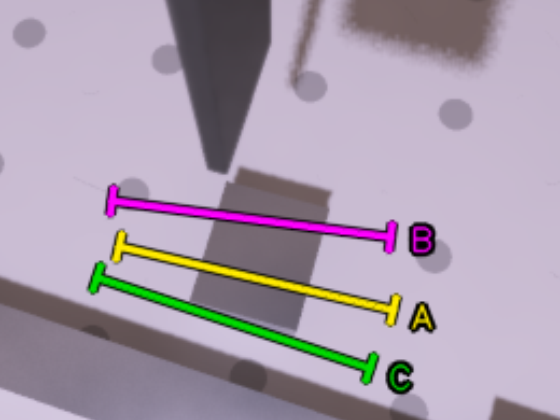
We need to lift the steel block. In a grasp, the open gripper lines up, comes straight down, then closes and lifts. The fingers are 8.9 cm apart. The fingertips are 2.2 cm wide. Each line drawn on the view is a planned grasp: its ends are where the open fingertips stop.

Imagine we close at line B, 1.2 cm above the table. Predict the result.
It's held firmly, and lifts cleanly.
